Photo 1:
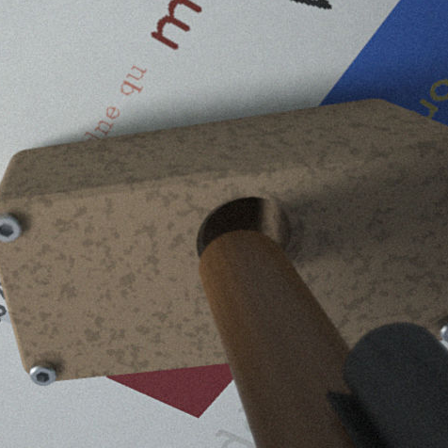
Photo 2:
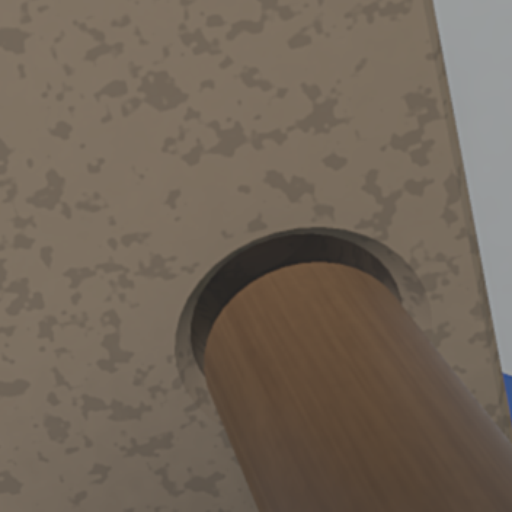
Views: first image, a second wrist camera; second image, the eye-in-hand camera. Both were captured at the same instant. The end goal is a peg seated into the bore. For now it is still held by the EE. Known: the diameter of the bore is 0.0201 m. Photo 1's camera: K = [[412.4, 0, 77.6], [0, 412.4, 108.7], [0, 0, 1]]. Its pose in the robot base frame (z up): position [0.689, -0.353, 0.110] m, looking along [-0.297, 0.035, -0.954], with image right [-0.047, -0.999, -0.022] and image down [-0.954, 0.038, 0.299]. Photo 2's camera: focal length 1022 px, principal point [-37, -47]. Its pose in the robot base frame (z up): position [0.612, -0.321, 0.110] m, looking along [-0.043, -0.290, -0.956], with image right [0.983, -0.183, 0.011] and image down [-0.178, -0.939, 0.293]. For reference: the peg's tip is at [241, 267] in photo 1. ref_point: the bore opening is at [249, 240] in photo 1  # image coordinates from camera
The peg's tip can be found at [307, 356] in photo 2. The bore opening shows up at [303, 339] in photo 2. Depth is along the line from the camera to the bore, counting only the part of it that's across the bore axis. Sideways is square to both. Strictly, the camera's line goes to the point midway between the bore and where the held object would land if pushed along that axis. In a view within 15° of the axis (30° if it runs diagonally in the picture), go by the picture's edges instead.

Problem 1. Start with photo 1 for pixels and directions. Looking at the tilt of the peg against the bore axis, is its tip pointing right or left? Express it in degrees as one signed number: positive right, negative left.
1.1

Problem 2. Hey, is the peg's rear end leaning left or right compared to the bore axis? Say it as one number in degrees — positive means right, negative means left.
-1.1

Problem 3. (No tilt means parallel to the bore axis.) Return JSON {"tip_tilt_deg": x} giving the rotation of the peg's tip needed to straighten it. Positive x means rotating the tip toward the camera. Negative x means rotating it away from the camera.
{"tip_tilt_deg": 3.2}

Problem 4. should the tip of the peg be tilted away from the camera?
no
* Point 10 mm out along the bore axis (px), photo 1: [268, 270]
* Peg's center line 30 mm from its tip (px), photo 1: [309, 403]
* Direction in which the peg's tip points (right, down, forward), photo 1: [0.07, -0.26, 0.96]
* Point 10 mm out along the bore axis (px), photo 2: [342, 418]
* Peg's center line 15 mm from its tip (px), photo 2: [385, 489]
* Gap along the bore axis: 7.0 mm
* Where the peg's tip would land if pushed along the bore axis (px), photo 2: [282, 305]
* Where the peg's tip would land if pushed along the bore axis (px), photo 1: [230, 247]

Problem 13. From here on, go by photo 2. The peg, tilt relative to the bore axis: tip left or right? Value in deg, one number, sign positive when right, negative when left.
-2.9

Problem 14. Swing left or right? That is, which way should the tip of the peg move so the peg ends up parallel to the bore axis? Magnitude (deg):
Right, 2.9 degrees

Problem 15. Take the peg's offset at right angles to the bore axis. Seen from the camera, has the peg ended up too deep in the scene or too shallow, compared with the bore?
Too shallow
